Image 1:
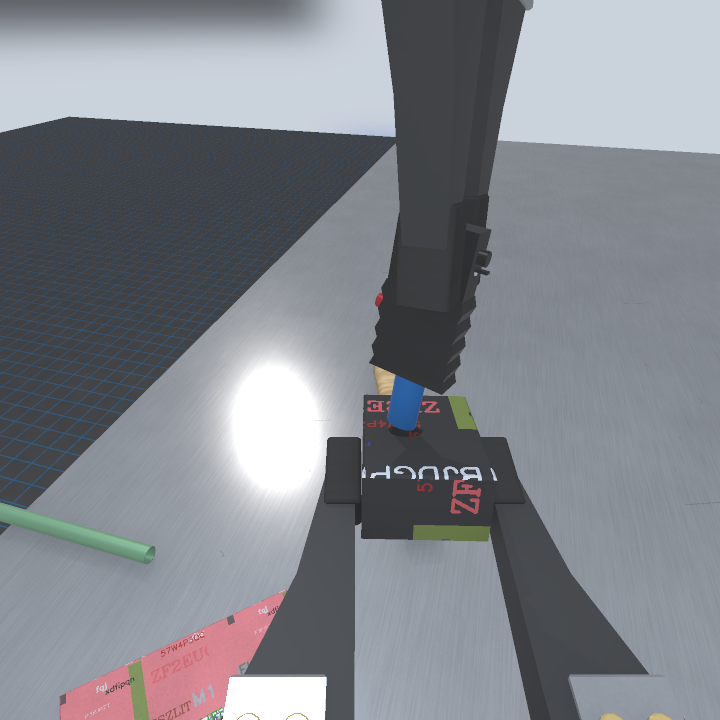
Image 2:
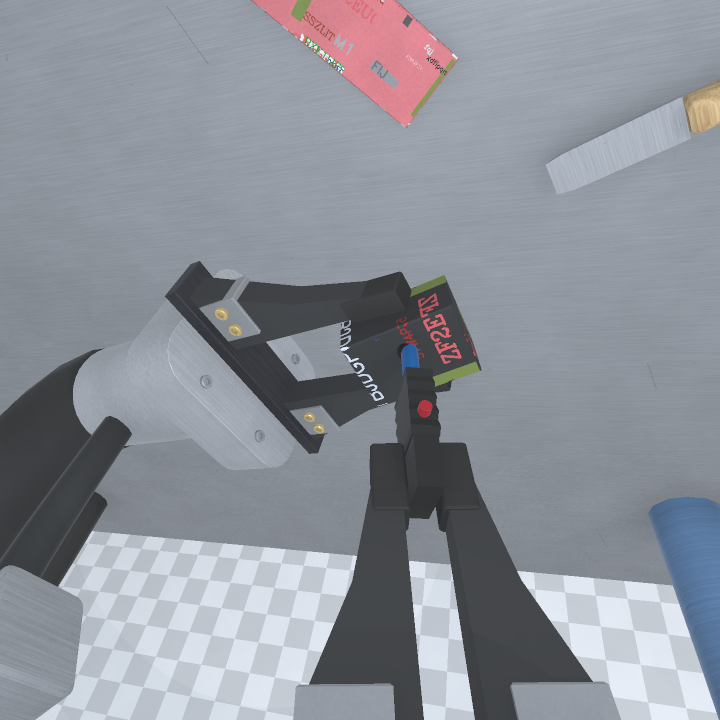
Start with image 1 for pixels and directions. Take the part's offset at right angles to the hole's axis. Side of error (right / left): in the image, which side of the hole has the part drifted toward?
Left

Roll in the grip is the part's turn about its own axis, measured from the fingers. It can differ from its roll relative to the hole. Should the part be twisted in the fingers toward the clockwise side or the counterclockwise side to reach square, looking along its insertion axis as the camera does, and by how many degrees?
the counterclockwise side, 6 degrees

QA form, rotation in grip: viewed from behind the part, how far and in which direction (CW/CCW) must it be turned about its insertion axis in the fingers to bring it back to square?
6° CCW

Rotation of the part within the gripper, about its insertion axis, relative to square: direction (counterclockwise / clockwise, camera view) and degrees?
clockwise, 6°

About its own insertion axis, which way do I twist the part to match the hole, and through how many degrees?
Counterclockwise, through 33 degrees.

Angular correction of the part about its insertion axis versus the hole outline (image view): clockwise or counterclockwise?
counterclockwise

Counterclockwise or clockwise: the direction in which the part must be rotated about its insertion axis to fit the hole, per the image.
counterclockwise

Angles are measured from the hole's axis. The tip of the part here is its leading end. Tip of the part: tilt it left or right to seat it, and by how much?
Right by 8°

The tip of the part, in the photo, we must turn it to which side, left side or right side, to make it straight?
right

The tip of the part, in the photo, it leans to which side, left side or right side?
left

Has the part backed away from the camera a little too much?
Yes

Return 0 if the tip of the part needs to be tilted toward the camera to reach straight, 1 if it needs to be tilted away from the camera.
0

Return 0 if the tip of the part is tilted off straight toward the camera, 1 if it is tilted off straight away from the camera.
1
